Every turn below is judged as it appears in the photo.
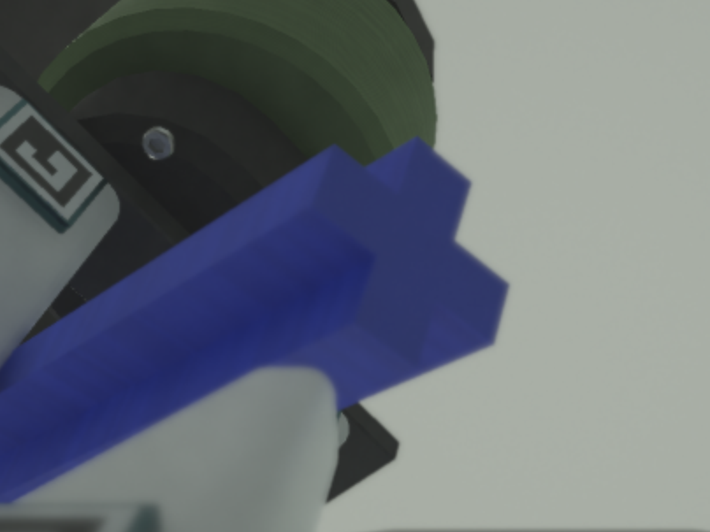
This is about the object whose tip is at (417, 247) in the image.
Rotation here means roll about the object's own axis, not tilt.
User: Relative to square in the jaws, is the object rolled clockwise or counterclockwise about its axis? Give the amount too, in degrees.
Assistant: counterclockwise, 13 deg

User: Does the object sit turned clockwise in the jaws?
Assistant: no
